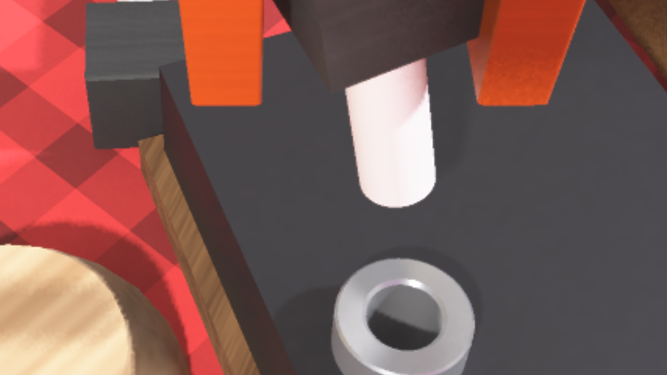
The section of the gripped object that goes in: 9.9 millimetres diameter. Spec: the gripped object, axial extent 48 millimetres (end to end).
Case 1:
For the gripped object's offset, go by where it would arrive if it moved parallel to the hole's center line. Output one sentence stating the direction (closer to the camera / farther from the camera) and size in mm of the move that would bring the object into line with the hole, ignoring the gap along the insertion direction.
Move it 12.9 mm closer to the camera.
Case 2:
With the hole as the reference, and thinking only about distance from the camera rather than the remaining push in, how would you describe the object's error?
Further from the camera than the target
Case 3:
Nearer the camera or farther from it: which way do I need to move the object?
Nearer the camera.
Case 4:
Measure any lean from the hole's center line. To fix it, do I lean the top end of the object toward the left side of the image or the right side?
Right side
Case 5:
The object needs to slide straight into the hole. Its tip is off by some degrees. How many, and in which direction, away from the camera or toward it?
2 degrees, toward the camera.
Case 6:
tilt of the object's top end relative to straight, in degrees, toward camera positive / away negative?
-2°
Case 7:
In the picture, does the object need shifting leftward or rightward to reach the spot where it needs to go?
It needs shifting rightward.
